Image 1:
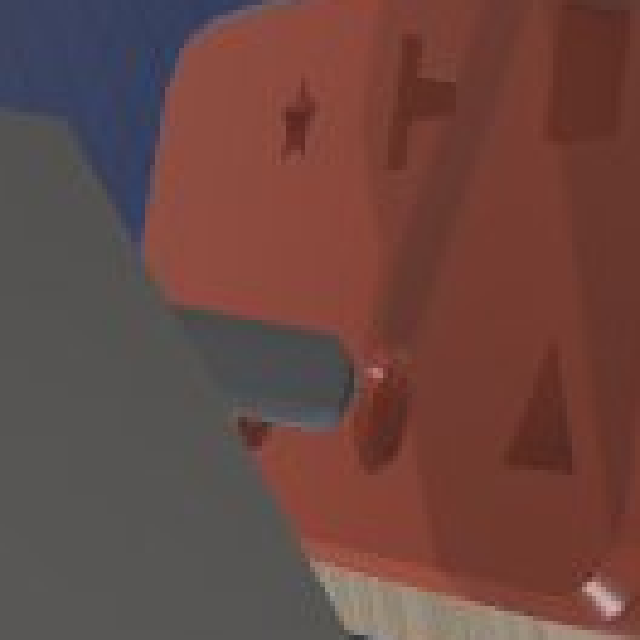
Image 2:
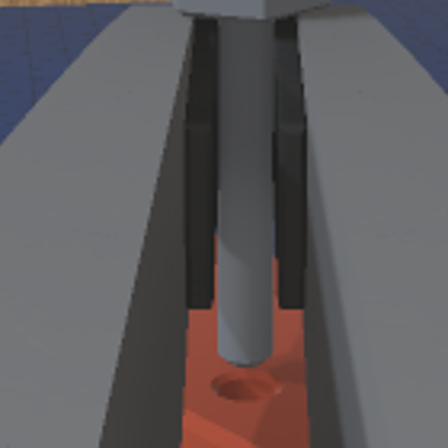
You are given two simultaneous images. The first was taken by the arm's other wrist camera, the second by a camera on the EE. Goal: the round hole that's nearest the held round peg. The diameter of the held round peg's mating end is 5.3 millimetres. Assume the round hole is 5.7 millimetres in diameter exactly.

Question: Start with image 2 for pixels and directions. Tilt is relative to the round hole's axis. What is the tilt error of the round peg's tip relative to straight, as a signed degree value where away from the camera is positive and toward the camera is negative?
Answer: +3°
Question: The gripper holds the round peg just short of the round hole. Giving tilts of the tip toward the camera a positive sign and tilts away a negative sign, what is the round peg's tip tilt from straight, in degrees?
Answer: -3°
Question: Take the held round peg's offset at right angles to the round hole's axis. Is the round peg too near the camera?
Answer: No
